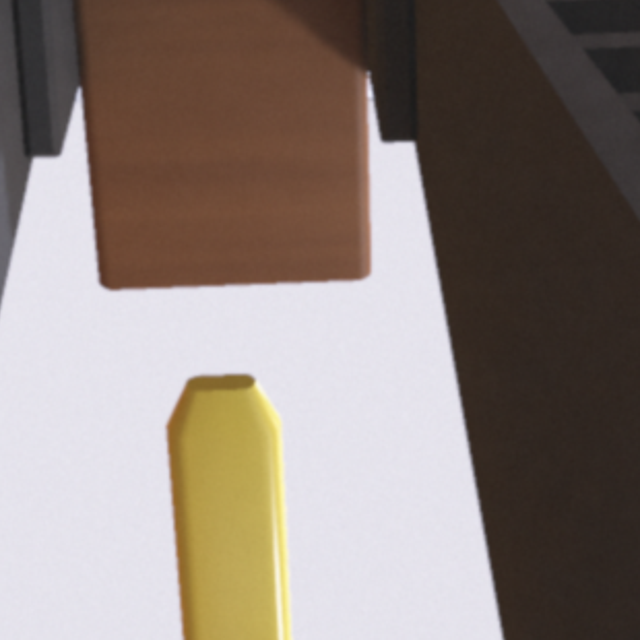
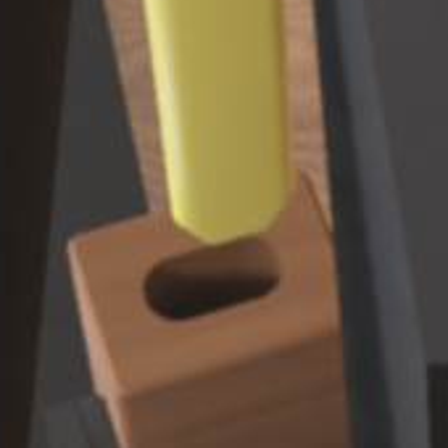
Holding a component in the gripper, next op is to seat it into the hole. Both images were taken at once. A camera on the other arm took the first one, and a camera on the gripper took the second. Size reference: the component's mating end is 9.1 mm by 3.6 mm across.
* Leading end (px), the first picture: (220, 382)
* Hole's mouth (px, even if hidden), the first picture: (235, 236)
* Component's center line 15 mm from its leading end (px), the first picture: (230, 533)
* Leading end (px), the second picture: (236, 224)
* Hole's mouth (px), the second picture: (213, 278)
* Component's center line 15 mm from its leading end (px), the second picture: (226, 120)
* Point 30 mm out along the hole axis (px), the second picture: (190, 74)
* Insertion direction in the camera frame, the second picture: [0.08, 0.59, 0.80]
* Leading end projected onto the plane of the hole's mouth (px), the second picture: (243, 297)
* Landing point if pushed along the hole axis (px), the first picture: (212, 254)
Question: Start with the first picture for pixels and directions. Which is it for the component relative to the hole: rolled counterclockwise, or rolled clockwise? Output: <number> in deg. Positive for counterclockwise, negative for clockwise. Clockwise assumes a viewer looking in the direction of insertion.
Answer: 0
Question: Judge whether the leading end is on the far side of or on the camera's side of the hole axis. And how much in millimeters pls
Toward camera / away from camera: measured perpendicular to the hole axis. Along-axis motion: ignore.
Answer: 2.3 mm to the camera's side
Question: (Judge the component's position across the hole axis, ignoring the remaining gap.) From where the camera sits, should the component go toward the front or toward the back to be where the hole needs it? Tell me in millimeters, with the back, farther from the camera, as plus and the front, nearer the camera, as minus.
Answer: +2.3 mm
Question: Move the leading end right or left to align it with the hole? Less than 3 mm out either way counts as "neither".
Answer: neither
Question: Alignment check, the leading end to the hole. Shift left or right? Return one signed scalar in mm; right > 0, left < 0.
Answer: +1.8
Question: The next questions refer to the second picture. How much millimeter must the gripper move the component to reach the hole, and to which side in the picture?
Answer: 2.2 mm to the left
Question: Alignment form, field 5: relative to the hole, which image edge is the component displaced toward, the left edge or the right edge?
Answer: Right edge
